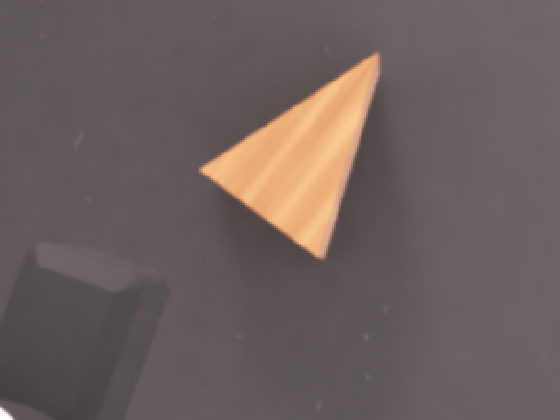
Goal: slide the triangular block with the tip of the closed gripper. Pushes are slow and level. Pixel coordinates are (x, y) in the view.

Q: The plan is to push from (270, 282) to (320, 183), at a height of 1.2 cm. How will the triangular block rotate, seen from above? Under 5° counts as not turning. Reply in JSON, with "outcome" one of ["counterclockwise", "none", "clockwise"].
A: {"outcome": "counterclockwise"}
